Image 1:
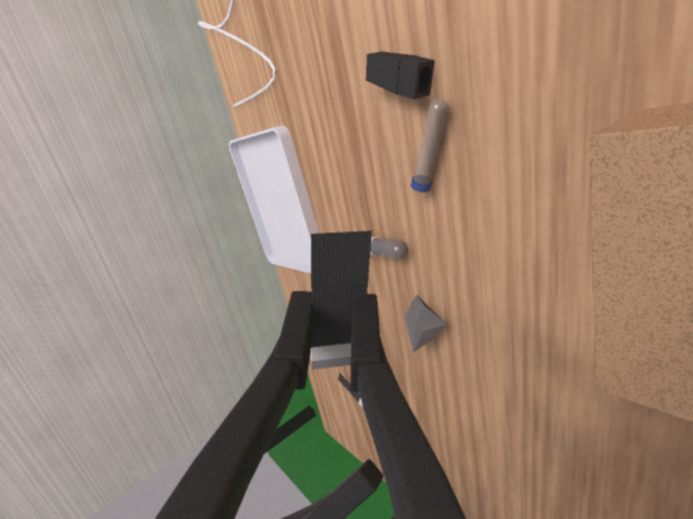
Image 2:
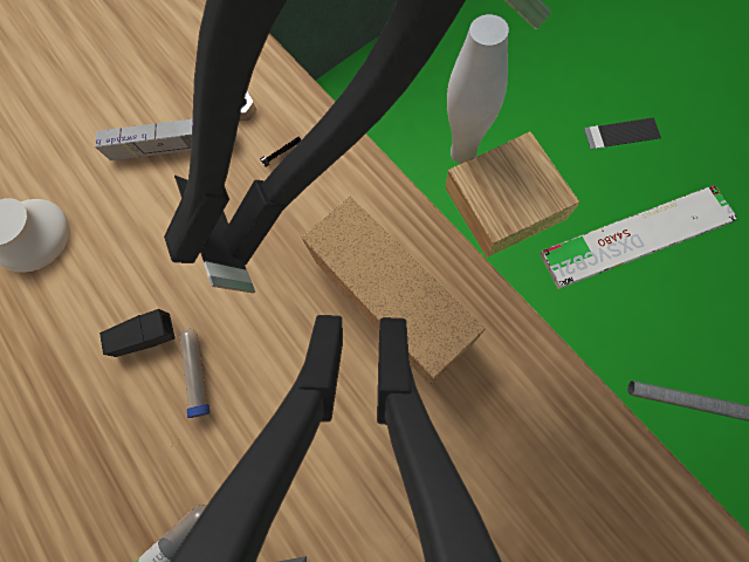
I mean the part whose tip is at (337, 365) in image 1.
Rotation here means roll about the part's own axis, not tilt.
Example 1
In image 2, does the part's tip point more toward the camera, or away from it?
Toward

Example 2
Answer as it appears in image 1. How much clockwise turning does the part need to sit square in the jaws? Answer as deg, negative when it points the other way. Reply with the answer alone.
14

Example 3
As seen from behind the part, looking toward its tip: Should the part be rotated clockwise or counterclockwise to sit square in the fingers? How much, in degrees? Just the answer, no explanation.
Clockwise, 14°

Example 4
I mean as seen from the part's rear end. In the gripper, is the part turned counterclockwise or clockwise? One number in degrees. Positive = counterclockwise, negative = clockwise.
14
